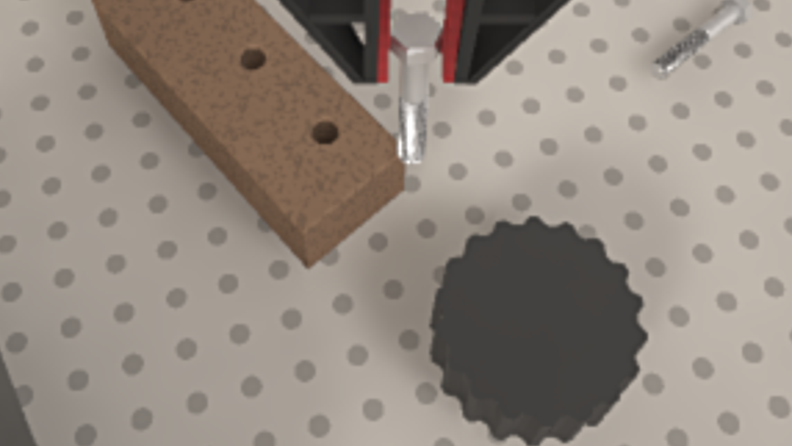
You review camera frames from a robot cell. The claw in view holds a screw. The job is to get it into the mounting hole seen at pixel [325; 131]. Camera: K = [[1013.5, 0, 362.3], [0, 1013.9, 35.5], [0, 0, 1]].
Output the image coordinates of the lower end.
(411, 152)
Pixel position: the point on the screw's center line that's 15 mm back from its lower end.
(413, 89)
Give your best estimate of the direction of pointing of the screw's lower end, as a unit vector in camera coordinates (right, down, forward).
[0.01, 0.63, 0.77]
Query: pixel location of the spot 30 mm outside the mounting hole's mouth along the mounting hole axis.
(319, 43)
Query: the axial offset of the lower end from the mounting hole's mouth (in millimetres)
38
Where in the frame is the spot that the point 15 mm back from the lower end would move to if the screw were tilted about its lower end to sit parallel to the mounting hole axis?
(415, 100)
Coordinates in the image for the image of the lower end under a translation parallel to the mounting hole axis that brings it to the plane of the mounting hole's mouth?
(402, 251)
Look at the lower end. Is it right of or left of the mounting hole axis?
right
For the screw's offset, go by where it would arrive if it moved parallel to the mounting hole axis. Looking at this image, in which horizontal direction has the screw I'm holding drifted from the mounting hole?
To the right.
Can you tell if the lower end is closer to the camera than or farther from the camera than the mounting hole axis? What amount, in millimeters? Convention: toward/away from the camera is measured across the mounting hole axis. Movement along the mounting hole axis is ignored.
23 mm closer
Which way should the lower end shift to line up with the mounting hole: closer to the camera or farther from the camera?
farther
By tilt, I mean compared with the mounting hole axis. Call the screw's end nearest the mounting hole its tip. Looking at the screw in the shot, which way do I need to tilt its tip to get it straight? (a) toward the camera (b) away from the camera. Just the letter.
b
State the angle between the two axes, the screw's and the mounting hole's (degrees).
6
